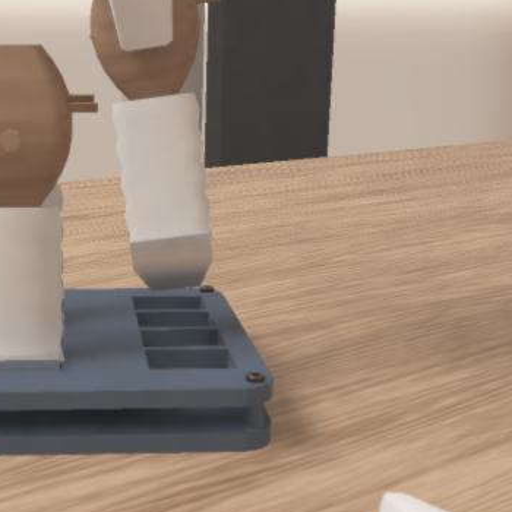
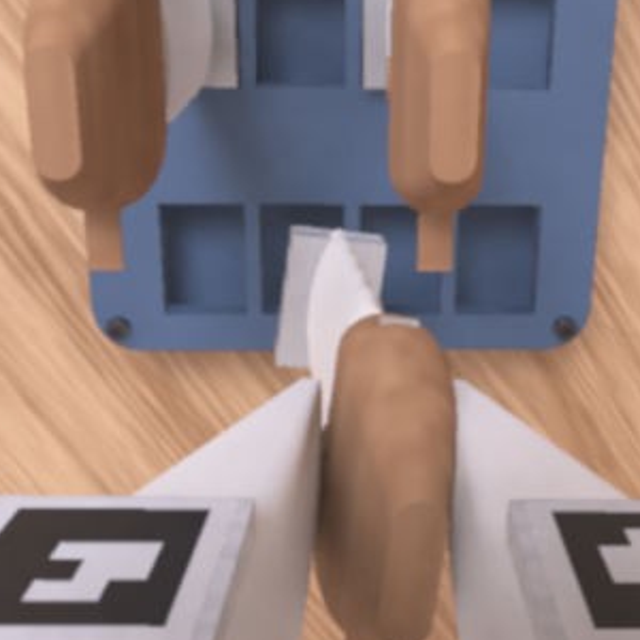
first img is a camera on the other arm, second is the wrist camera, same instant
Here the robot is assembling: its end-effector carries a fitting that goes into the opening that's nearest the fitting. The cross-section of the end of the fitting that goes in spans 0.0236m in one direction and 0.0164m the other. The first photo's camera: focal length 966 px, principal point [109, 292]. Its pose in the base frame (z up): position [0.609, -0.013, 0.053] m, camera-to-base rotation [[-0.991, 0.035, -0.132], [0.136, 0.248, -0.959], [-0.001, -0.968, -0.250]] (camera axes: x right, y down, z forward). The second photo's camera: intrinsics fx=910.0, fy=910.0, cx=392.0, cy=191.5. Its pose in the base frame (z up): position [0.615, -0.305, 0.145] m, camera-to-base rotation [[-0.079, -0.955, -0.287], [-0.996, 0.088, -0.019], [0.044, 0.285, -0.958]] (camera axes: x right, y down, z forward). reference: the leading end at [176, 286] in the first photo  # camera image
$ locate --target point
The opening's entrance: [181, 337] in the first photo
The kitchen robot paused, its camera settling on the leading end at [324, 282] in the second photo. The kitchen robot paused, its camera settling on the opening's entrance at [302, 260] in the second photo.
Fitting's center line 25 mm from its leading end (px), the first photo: [166, 204]
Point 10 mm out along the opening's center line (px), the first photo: [182, 305]
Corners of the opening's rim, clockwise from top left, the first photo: [139, 329], [217, 328], [226, 345], [143, 346]
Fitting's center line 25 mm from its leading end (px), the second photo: [336, 320]
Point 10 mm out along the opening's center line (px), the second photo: [300, 278]
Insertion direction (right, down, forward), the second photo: [-0.04, -0.28, 0.96]
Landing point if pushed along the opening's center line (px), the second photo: [326, 255]
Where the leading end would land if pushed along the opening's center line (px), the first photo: [176, 332]
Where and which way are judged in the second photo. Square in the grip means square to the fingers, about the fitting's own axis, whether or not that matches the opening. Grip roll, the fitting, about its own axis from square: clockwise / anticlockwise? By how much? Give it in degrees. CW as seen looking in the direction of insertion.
8° clockwise
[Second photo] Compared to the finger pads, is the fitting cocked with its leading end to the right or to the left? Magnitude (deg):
8° left
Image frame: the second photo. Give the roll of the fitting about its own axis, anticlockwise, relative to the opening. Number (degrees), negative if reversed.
-8
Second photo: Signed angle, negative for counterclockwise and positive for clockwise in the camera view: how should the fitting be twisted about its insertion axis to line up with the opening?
-8°
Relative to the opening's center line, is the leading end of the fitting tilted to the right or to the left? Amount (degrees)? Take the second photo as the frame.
5° left
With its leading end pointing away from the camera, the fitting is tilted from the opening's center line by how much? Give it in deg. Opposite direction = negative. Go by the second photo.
8
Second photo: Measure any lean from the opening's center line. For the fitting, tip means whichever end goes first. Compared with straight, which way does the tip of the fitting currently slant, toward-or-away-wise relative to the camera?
Away from the camera
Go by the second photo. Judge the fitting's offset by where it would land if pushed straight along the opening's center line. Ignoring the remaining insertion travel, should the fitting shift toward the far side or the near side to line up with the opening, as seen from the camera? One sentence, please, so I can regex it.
It should shift toward the far side.
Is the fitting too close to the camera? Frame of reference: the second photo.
Yes.
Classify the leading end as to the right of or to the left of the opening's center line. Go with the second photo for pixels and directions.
Right
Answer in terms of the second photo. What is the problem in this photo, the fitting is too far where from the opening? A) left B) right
B
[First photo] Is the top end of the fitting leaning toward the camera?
No
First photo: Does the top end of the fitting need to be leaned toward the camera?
Yes
